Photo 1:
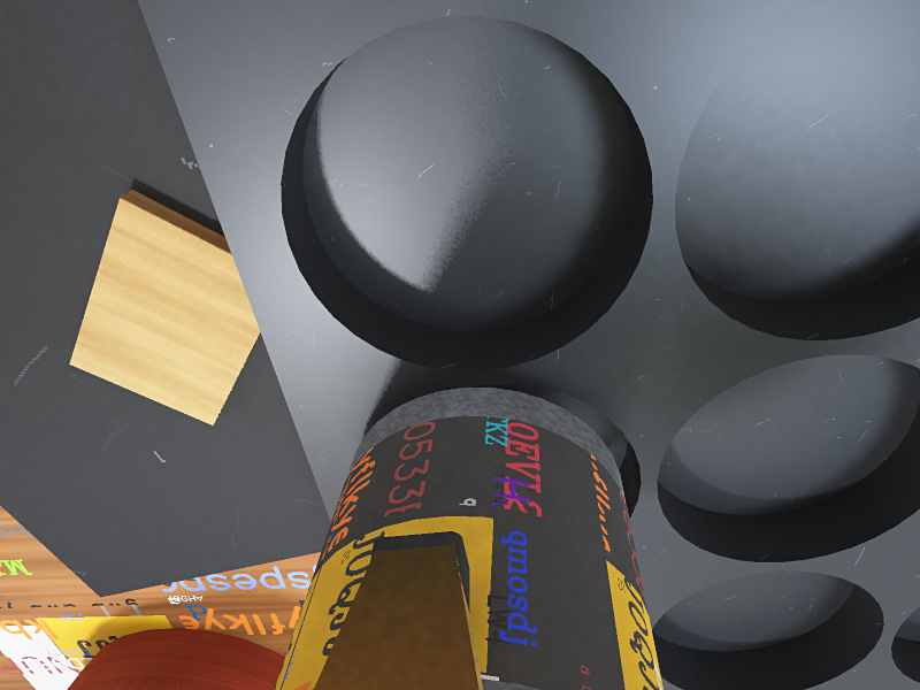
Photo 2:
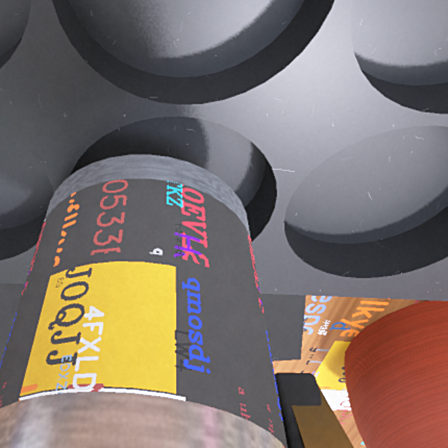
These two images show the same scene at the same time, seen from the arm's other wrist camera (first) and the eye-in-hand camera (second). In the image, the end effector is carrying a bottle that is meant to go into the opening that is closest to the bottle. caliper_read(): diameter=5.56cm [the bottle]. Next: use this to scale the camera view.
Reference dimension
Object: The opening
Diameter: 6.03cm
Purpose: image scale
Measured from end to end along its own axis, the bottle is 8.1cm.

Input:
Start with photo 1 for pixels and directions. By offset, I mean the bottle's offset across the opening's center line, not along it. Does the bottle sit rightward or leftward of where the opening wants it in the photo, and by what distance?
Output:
Leftward, 3.8 mm
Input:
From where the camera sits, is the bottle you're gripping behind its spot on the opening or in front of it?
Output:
In front
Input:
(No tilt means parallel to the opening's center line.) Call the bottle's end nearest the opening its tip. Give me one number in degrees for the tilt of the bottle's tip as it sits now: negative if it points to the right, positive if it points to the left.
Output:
-3°
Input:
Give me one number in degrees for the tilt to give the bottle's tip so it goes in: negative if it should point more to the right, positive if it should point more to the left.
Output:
+3°
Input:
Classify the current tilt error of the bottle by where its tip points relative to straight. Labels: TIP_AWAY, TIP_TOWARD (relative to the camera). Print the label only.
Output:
TIP_AWAY
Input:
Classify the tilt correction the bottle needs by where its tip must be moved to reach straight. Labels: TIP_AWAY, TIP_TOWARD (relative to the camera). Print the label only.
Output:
TIP_TOWARD
